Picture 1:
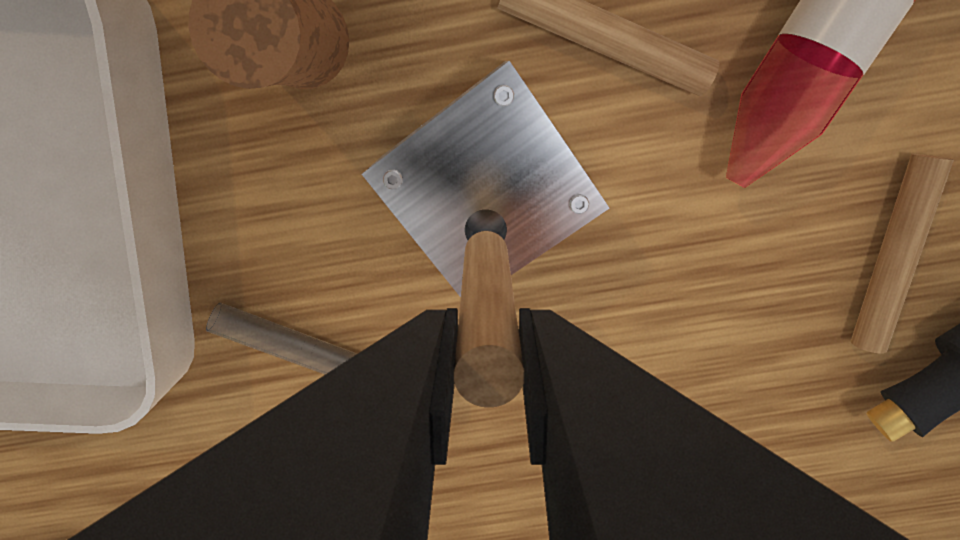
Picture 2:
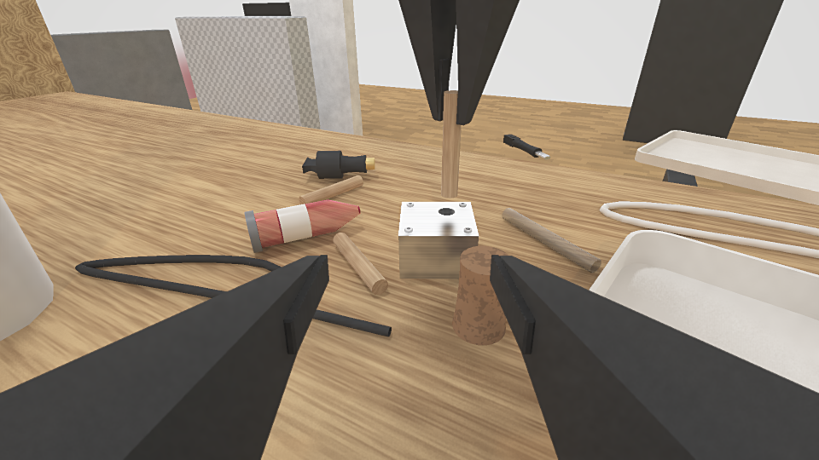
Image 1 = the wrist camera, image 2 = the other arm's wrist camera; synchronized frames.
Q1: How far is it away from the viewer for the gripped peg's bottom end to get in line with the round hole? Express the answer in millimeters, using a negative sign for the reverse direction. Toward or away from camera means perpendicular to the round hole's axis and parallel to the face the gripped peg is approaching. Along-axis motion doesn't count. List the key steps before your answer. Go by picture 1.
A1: Picture 1: tip at (486, 251), round hole at (485, 230)
Picture 2: tip at (449, 194), round hole at (446, 211)
Let g be the gap along the axis, d the offset away from picture 1's camera, and s the offset to the right in picture 1
s ≈ 0.1 mm
In picture 1 it looks 5.1 mm out along the axis: 0.26 g + 0.96 d = 5.1
In picture 2 it looks 10.3 mm out along the axis: 0.89 g + 0.39 d + 0.24 s = 10.3
Solving: g = 10.5 mm, d = 2.5 mm
Final answer: -2.5
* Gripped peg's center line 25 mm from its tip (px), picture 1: (487, 289)
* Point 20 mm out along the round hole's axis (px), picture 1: (485, 254)
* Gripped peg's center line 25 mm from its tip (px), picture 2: (450, 155)
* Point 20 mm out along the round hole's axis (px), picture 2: (447, 181)
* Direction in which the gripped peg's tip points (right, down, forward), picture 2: [0.02, 0.87, 0.50]
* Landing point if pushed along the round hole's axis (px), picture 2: (448, 210)
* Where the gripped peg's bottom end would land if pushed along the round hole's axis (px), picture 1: (486, 239)
